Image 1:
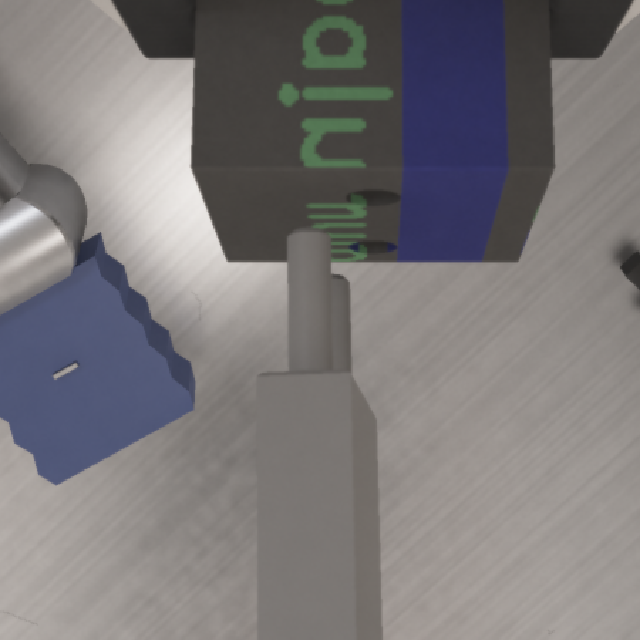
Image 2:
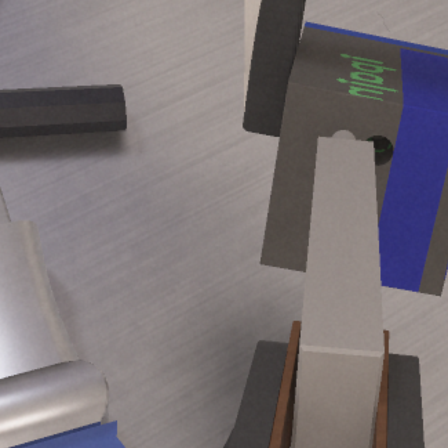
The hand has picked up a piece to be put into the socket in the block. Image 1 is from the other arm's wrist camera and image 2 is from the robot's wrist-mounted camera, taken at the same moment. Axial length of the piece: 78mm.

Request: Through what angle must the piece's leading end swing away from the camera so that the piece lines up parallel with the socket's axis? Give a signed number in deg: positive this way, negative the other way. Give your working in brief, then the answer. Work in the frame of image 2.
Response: Leading end at (338, 192)
50 mm back along its center line: (333, 336)
If it were straight, that would be at (324, 335)
The difference has a component of 0.7 px away from the camera
At about 6.93 px/mm, that's 0.7 / 6.93 = 0.1 mm
Its rear end leans asin(0.1 / 50) = 0° that way
Answer: 0

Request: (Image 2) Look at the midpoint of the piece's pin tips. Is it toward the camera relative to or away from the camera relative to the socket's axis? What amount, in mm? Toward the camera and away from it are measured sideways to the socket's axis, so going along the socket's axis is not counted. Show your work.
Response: Image 2: leading end at (338, 192), socket at (367, 199)
Image 1: leading end at (320, 255), socket at (373, 224)
Let g be the gap along the axis, d the offset away from image 2's camera, and s the offset to the right in image 2
s ≈ -5.0 mm
In image 2 it looks -1.0 mm out along the axis: 0.36 g + 0.93 d + 0.03 s = -1.0
In image 1 it looks 3.2 mm out along the axis: 0.96 g + 0.28 d - 0.03 s = 3.2
Solving: g = 3.9 mm, d = -2.4 mm
Answer: Toward, 2.4 mm

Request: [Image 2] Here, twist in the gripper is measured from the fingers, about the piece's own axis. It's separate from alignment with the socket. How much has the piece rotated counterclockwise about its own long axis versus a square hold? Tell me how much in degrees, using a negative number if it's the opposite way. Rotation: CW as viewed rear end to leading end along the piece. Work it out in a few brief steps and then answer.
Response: Across its leading end, its midline runs from (326, 191) to (350, 193)
Square in the fingers, that would run from (326, 191) to (350, 193)
So it's rolled about 0°
Answer: 0

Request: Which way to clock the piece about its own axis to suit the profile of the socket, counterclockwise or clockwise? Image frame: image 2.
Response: Clockwise

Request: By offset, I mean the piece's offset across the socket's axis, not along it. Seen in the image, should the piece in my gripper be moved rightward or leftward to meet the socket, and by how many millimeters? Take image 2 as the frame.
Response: Rightward, 5.0 mm

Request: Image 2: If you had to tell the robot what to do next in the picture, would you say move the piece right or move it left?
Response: I'd say move it right.
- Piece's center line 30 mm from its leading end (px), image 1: (325, 562)
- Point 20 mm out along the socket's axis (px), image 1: (373, 419)
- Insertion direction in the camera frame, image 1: [0.00, -0.96, 0.27]
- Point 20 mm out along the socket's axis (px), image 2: (366, 247)
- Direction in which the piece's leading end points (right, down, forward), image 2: [-0.03, -0.48, 0.88]
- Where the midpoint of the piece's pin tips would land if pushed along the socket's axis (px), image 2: (339, 184)
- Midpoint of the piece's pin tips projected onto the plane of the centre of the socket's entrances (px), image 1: (320, 219)
